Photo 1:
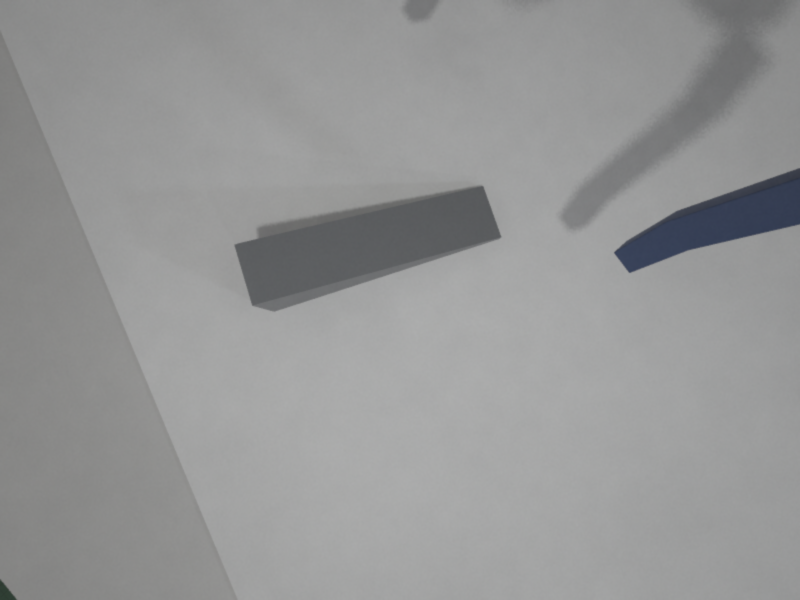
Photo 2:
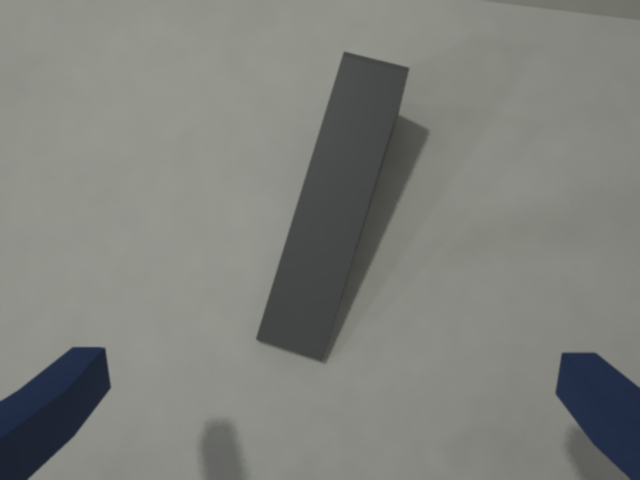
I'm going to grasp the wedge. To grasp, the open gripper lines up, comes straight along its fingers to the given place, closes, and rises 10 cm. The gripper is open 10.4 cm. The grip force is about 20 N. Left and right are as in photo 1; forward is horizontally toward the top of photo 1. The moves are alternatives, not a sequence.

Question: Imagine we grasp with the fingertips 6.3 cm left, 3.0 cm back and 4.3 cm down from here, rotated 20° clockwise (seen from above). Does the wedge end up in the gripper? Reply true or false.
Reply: true

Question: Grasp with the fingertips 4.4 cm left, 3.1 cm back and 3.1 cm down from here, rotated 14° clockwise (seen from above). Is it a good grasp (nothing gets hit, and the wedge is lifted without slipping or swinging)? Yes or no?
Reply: No

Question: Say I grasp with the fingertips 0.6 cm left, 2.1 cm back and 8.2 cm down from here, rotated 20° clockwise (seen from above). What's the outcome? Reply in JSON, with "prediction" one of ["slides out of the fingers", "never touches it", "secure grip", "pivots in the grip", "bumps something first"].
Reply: {"prediction": "bumps something first"}

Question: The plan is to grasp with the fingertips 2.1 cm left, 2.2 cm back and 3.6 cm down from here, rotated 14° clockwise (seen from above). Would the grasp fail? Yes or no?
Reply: Yes

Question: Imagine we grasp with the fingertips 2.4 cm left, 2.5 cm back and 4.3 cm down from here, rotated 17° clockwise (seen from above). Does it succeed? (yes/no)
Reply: yes

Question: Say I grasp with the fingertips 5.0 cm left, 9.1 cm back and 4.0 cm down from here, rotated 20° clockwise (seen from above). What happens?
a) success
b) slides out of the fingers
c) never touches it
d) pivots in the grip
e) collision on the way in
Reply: e

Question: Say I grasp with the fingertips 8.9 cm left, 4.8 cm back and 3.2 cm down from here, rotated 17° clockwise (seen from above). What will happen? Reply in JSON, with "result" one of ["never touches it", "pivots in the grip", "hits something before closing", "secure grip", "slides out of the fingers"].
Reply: {"result": "secure grip"}

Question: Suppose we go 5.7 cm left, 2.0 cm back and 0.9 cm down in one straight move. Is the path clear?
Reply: Yes

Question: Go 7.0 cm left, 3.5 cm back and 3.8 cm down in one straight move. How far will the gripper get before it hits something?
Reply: All the way

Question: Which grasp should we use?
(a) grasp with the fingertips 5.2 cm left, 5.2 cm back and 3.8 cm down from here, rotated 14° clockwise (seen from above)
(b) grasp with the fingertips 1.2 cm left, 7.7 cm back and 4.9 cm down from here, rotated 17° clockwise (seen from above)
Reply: (a)

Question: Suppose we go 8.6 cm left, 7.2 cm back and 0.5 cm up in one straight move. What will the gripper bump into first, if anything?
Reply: Nothing
